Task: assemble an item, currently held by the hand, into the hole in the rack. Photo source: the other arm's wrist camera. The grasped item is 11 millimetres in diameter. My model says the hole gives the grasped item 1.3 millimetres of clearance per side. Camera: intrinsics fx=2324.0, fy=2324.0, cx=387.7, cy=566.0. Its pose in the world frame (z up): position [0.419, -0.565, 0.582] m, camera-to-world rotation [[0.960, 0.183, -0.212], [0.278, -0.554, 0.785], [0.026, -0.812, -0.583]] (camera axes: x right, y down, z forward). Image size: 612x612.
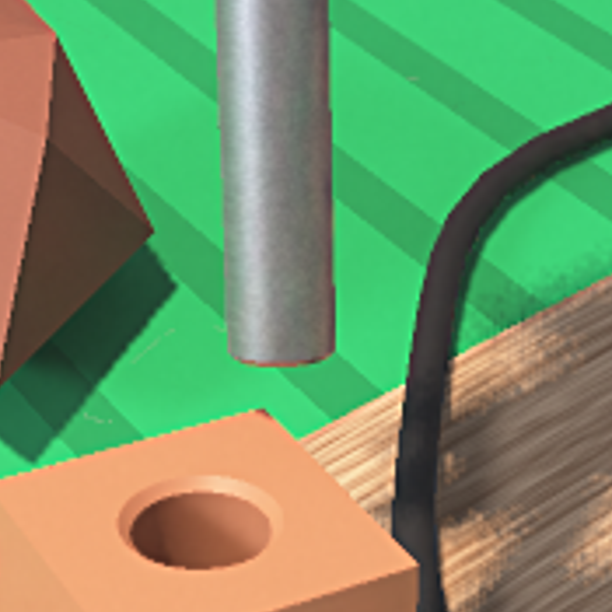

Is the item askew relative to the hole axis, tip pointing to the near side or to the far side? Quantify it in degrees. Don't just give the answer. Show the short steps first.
If it were straight, the item would be seen about 59° from end-on
It's seen about 76° from end-on
Its back end leans 76 - 59 = 17° to the far side, so its tip points to the near side
Answer: near side, 17°
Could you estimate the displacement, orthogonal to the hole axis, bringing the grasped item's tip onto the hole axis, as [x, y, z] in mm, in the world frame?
[-1.1, -21.4, 0.0]
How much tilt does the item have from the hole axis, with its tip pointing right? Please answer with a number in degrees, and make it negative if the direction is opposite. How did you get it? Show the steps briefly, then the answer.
Tip at (281, 356)
30 mm back along its center line: (273, 54)
If it were straight, that would be at (281, 79)
The difference has a component of 6.5 px left
At about 10.47 px/mm, that's 6.5 / 10.47 = 0.6 mm
Its back end leans asin(0.6 / 30) = 1° that way, so its tip points right
Answer: +1
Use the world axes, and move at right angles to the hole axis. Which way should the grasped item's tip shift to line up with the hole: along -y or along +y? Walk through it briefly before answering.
Move right ≈ -8.2 mm, along [0.94, 0.33, 0.00]
Move to the far side ≈ -19.9 mm, along [-0.33, 0.94, 0.00]
y: -8.2 × 0.33 + -19.9 × 0.94 = -21.4 mm
Answer: -y
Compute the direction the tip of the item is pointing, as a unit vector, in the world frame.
[0.12, -0.27, -0.96]
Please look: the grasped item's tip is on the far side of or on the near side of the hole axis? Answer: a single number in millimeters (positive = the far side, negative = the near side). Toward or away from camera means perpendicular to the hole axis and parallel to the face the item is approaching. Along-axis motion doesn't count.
+19.9
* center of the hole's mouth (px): (200, 521)
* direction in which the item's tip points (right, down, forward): [0.01, 0.95, 0.32]
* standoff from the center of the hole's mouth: 6.6 mm
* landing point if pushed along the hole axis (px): (281, 410)
